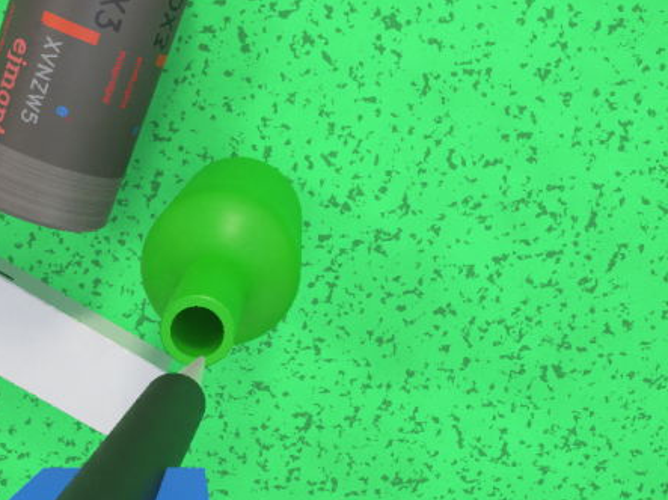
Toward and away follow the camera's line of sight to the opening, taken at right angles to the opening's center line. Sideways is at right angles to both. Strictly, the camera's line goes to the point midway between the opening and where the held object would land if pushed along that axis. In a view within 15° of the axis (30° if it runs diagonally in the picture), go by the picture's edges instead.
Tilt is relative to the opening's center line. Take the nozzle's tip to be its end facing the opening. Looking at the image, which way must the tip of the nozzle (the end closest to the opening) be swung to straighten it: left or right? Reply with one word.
left

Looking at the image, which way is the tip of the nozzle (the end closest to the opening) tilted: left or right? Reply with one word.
right

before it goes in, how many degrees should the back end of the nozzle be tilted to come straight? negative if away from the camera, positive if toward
-7.9°

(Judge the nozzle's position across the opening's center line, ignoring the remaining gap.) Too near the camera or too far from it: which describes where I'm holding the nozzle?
Too far from it.

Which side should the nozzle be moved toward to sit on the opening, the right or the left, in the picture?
left

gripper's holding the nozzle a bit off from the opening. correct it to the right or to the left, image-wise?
to the left
